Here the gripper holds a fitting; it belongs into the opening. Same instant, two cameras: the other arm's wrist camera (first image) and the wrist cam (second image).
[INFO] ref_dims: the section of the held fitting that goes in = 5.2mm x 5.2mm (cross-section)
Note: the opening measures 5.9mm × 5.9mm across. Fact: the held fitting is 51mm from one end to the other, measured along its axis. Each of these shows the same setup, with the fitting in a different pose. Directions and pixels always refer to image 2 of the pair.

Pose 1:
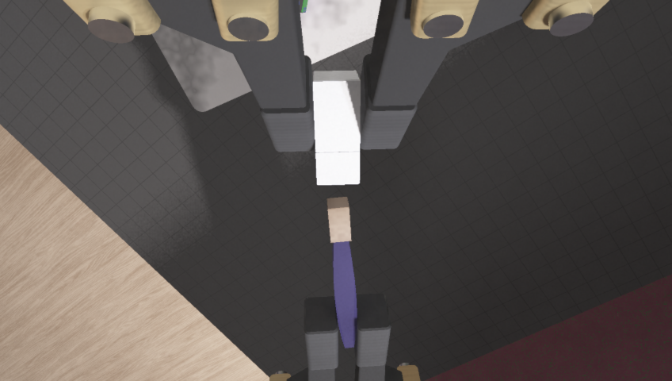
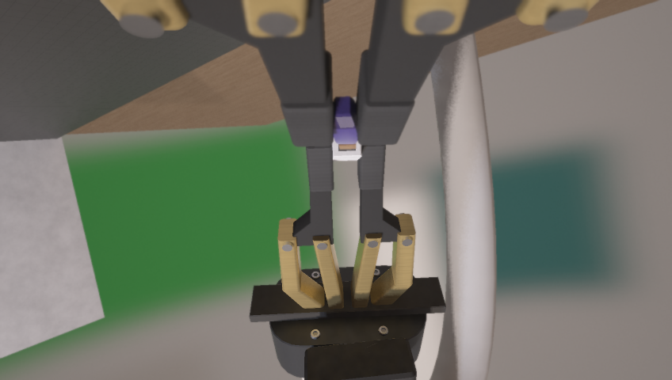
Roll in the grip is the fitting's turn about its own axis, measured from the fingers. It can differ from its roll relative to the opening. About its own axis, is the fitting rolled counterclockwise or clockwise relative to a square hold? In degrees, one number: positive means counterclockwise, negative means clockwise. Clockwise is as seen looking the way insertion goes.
0
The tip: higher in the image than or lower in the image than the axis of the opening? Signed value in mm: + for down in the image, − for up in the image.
0
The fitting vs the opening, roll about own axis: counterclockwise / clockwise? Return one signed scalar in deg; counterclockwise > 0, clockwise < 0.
-1
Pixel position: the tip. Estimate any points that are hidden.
(347, 141)
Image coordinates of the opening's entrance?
(346, 142)
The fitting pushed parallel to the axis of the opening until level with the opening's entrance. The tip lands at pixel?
(346, 143)

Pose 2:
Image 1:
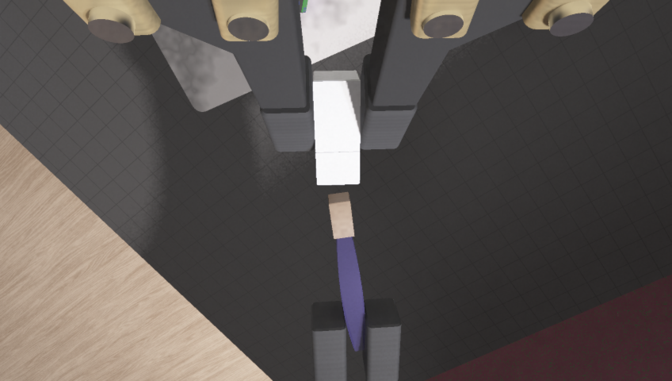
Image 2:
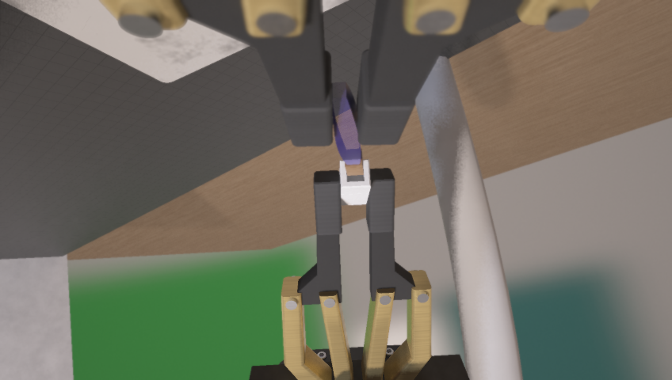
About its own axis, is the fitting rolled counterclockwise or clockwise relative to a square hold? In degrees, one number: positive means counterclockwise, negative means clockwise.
0
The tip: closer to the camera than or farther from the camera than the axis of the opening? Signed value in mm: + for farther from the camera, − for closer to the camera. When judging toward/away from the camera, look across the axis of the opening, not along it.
0
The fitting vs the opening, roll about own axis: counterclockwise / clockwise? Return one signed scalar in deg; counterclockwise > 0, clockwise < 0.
-1
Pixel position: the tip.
(355, 167)
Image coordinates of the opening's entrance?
(355, 173)
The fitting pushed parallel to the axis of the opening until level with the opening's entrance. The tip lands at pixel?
(354, 173)
